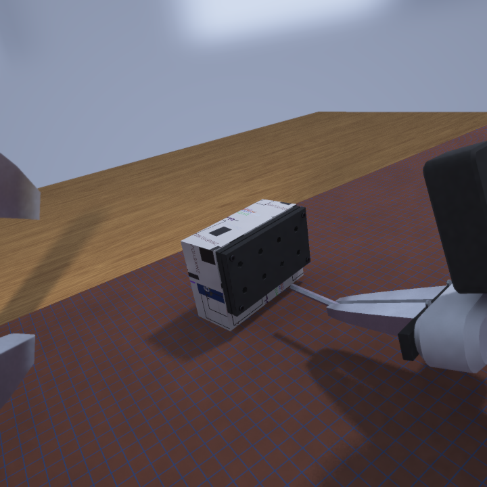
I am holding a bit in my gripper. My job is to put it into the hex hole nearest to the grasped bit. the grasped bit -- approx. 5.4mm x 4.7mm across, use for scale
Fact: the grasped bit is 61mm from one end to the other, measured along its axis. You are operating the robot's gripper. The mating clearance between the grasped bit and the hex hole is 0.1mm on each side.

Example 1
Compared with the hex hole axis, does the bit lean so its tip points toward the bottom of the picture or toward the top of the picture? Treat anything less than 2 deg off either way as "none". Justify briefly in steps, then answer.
Tip at [291, 286]
30 mm back along its center line: [321, 299]
If it were straight, that would be at [323, 297]
The difference has a component of 3.0 px toward the bottom of the picture
At about 1.33 px/mm, that's 3.0 / 1.33 = 2.3 mm
Its back end leans asin(2.3 / 30) = 4° that way, so its tip points toward the top of the picture
Answer: up
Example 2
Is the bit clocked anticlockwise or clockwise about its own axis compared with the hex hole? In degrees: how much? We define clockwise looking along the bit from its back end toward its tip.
Can't tell exactly from this view: probably between 40 deg clockwise and 20 deg anticlockwise. I'd look again from closer, or from another side.
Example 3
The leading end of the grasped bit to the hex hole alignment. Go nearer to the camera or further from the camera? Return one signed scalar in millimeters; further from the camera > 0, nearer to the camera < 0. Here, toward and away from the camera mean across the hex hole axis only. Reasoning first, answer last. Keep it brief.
Tip at [291, 286], hex hole at [264, 276]
Gap along the axis ≈ 28.7 mm
Pushed straight in, it lands at [264, 277]
Its miss has a component of 0.6 px further from the camera
Scale that way ≈ 0.72 px/mm
Offset = 0.6 / 0.72 = 0.8 mm
Answer: -0.8
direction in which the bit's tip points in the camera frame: [-0.66, -0.24, 0.71]
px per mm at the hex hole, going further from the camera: 0.7
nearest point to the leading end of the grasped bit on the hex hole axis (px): [291, 285]
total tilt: 5 deg
